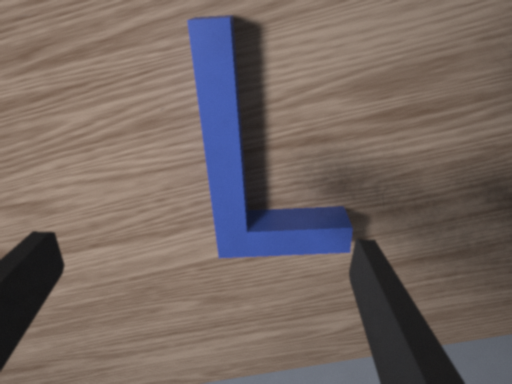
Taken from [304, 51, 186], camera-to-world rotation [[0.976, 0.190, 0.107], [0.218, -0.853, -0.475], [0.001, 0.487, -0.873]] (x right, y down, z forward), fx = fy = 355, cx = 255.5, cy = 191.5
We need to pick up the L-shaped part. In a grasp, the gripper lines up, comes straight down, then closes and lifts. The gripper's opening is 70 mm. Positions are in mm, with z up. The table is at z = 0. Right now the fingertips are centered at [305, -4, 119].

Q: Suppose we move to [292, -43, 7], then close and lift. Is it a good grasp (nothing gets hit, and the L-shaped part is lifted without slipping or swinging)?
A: Yes

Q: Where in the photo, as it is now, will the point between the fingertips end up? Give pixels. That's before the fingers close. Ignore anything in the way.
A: [197, 175]

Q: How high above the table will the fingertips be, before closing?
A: 7 mm
